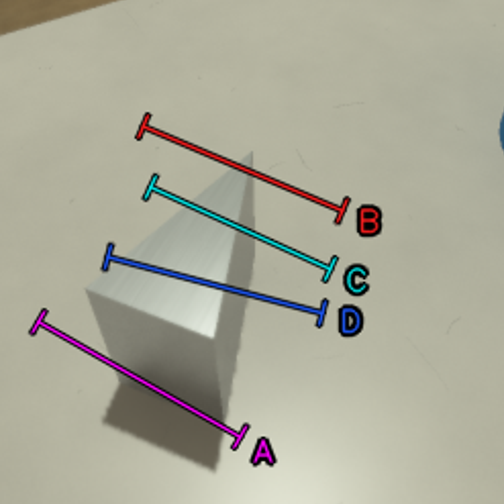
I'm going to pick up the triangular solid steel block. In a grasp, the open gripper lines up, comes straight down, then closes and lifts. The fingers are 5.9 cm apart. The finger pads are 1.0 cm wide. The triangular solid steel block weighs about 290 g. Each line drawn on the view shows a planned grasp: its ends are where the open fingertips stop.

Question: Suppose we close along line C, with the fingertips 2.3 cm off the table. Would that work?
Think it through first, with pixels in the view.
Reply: Open fingertips: [150, 187] and [330, 269]
Way in: clear.
The fingers overlap it by 2.2 cm from their tips.
Width at the pads: 0.6 cm
Once gripped, the pads press on it about 15° from head-on.
Weight: about 290 g
Center of mass: [195, 303], 2.6 cm horizontally from the middle of where it's gripped
The pads can hold that.
Answer: Yes.
